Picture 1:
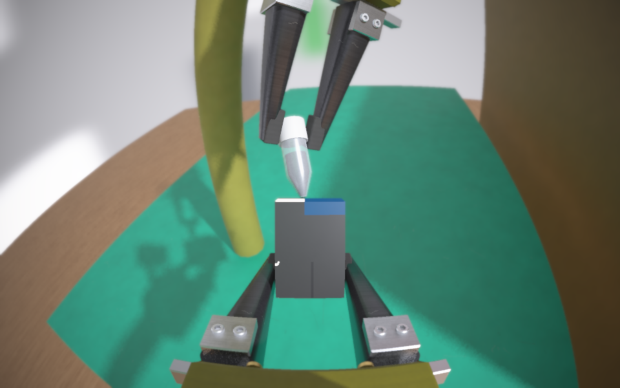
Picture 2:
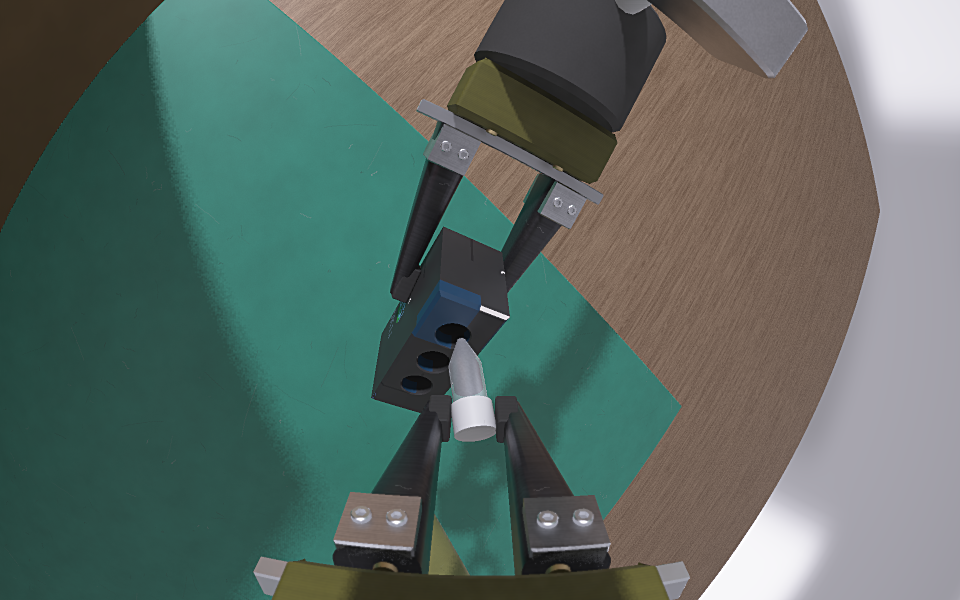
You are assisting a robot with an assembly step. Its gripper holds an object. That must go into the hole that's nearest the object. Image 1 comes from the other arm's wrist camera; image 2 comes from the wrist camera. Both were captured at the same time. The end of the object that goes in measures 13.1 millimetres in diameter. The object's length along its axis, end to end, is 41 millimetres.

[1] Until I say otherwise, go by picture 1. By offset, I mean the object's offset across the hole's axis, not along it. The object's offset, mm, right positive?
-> -4 mm
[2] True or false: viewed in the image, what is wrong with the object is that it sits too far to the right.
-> False
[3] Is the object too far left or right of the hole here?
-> left
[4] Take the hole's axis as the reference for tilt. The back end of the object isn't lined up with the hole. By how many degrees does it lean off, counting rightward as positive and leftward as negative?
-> -11°
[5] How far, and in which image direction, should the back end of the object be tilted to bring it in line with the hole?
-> 11° to the right
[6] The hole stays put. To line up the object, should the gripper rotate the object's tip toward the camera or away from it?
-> Rotate the tip 5° away from the camera.
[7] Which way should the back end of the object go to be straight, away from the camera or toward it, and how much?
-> Toward the camera, 5 degrees.
